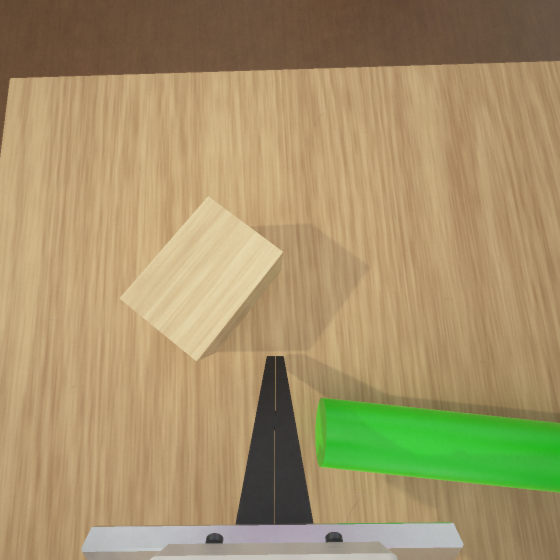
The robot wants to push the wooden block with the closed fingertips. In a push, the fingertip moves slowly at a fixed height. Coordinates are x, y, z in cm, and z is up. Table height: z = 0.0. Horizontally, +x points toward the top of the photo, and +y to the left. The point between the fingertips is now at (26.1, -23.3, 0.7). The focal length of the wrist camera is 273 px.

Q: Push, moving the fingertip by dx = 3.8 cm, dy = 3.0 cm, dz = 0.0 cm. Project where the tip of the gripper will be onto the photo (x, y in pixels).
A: (226, 295)

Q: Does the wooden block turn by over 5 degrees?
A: No.

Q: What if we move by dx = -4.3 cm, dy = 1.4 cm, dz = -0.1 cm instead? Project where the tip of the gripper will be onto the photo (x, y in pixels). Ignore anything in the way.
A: (250, 439)

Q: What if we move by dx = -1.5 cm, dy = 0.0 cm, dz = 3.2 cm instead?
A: (275, 402)

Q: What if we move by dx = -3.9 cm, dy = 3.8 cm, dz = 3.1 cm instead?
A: (191, 458)
